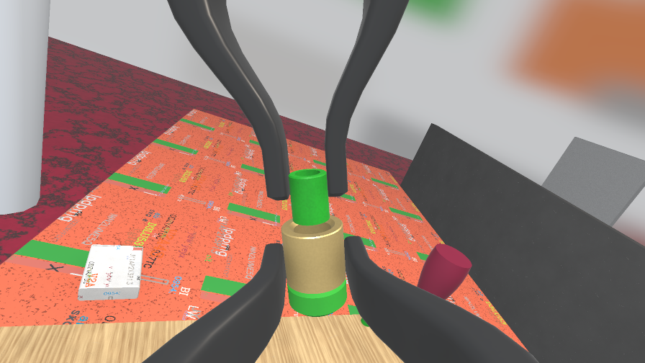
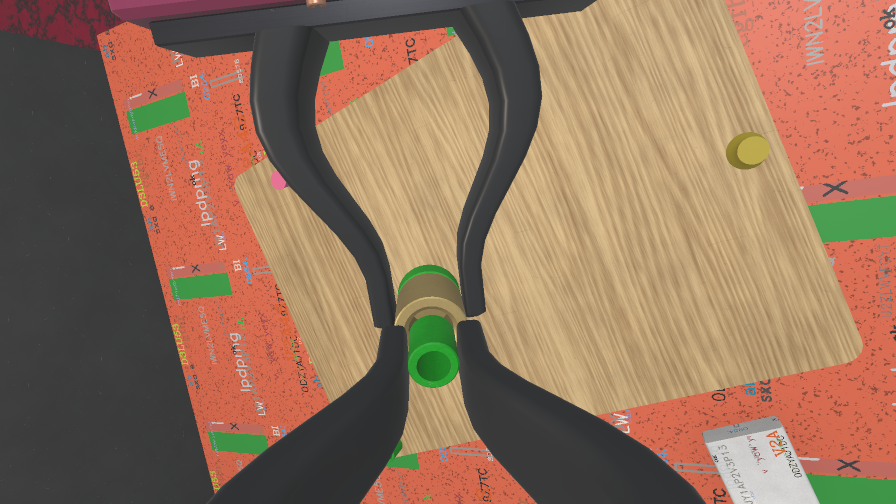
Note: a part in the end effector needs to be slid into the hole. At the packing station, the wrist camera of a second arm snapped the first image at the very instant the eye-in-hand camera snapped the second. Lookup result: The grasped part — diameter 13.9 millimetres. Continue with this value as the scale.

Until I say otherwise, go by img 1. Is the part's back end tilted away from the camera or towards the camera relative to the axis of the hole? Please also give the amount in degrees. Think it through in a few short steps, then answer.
If it were straight, the part would be seen about 69° from end-on
It's seen about 69° from end-on
Its back end leans 69 - 69 = 0°
So: 0°
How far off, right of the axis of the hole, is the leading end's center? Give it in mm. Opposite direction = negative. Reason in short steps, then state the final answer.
Leading end at [311, 218], hole at [311, 224]
Gap along the axis ≈ 2.5 mm
Pushed straight in, it lands at [311, 224]
Its miss has a component of 0.2 px left
Scale that way ≈ 2.65 px/mm
Offset = 0.2 / 2.65 = 0.1 mm
So: -0.1
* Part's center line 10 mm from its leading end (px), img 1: [309, 192]
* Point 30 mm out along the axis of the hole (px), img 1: [305, 145]
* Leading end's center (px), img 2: [431, 335]
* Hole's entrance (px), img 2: [431, 331]
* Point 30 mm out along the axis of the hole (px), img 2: [435, 387]
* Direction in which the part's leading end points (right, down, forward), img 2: [-0.06, -0.29, 0.95]
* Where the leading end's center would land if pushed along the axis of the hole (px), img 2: [431, 331]
